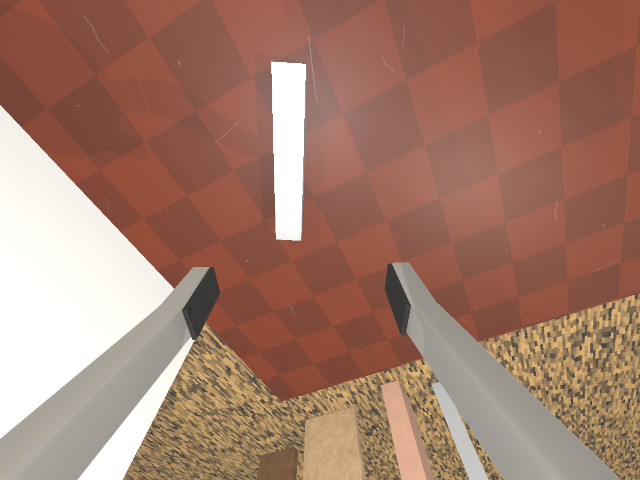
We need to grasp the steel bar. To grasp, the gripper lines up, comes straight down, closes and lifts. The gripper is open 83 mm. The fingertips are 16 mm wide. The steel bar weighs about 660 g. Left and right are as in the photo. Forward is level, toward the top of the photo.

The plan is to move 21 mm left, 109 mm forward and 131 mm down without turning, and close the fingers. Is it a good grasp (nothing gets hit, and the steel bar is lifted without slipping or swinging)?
No
